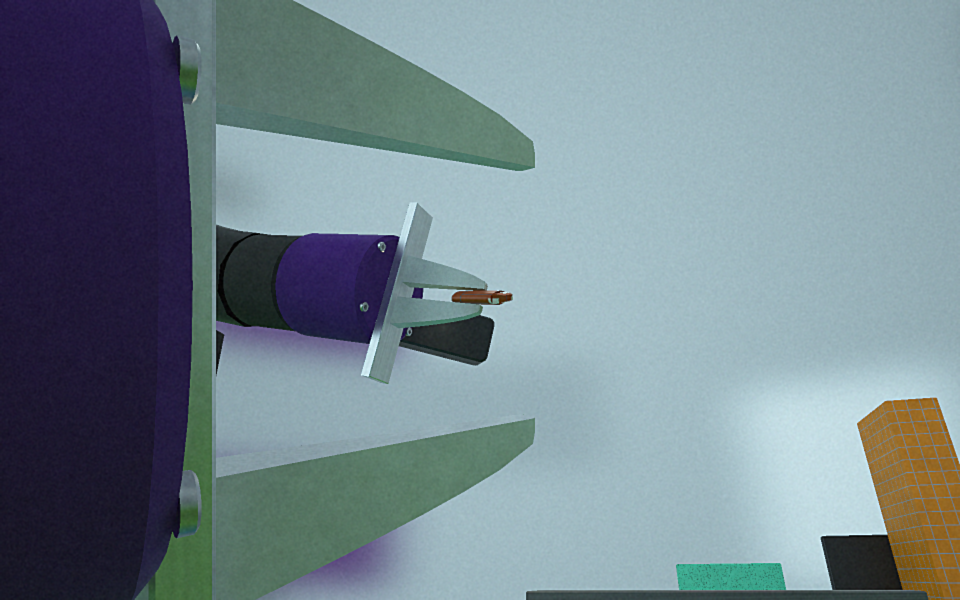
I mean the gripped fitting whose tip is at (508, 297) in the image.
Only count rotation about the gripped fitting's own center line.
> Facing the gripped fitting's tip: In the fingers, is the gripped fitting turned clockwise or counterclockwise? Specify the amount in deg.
Counterclockwise, 26.6 degrees
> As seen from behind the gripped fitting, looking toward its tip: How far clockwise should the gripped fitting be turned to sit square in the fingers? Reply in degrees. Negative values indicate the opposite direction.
-26.6
